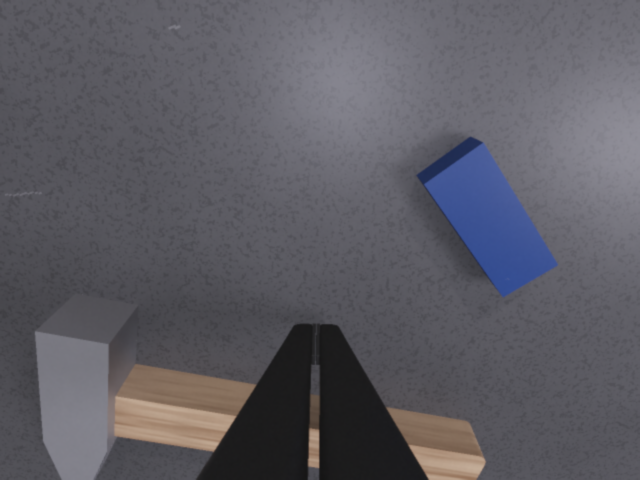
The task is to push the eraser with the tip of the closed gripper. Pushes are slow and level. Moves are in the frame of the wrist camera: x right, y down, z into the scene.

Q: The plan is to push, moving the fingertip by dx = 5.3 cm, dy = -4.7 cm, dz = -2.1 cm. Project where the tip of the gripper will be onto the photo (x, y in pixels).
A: [480, 194]

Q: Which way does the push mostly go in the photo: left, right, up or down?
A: right

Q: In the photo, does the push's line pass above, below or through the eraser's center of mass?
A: Above it

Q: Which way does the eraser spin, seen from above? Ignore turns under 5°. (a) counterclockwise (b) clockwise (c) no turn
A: b
